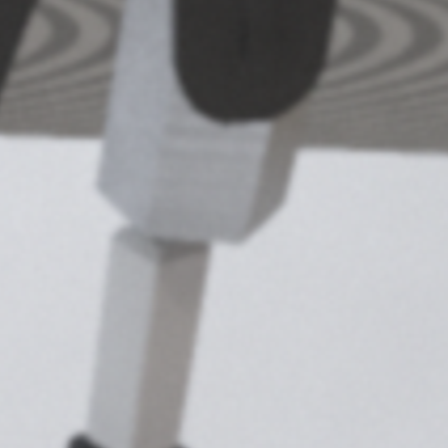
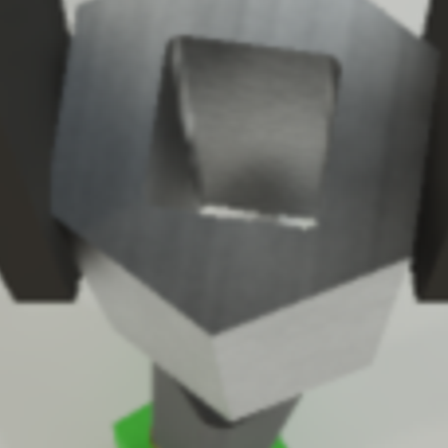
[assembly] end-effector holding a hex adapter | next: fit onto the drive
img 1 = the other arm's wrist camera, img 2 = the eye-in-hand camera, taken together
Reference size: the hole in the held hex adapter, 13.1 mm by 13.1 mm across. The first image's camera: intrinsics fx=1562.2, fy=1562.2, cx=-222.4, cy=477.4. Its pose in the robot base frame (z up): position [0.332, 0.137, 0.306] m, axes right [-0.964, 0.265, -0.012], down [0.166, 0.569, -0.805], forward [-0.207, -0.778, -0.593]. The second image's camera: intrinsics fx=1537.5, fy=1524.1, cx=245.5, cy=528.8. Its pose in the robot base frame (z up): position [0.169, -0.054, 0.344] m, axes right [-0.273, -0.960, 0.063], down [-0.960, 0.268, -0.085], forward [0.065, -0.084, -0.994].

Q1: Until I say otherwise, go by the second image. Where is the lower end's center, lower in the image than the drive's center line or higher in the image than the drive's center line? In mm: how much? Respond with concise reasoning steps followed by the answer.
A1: Lower end at (253, 275), drive at (259, 260)
Gap along the axis ≈ 6.5 mm
Pushed straight on, it lands at (248, 290)
Its miss has a component of 29.3 px down in the image
Scale that way ≈ 9.02 px/mm
Offset = 29.3 / 9.02 = 3.2 mm
So: lower, 3.2 mm
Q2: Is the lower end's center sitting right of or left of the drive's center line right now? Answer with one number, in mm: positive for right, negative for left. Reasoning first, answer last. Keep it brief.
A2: Lower end at (253, 275), drive at (259, 260)
Gap along the axis ≈ 6.5 mm
Pushed straight on, it lands at (248, 290)
Its miss has a component of 10.1 px left
Scale that way ≈ 9.24 px/mm
Offset = 10.1 / 9.24 = 1.1 mm
So: -1.1
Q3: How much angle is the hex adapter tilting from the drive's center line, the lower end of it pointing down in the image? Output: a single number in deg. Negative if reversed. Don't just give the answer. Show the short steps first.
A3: Lower end at (253, 275)
30 mm back along its center line: (247, 194)
If it were straight, that would be at (277, 186)
The difference has a component of 8.2 px down in the image
At about 11.5 px/mm, that's 8.2 / 11.5 = 0.7 mm
Its rear end leans asin(0.7 / 30) = 1° that way, so its lower end points up in the image
So: -1
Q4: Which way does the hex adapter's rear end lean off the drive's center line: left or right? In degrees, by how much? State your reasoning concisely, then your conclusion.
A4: Lower end at (253, 275)
30 mm back along its center line: (247, 194)
If it were straight, that would be at (277, 186)
The difference has a component of 29.8 px left
At about 11.84 px/mm, that's 29.8 / 11.84 = 2.5 mm
Its rear end leans asin(2.5 / 30) = 5° that way, so its lower end points right
So: left, 5 deg
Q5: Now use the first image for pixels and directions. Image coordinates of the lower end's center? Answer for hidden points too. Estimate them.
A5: (188, 198)
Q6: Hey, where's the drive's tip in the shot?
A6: (162, 230)
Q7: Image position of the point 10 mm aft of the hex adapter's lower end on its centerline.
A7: (200, 145)
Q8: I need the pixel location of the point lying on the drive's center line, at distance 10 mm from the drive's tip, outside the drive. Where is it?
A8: (170, 176)
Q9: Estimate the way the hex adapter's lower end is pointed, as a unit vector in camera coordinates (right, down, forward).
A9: [-0.01, 0.75, 0.66]
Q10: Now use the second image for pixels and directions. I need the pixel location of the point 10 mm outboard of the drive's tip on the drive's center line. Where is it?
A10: (266, 235)
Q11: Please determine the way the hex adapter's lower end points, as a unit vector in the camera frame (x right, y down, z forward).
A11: [0.02, 0.06, 1.00]
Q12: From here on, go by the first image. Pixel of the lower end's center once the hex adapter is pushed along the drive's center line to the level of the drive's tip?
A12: (183, 233)
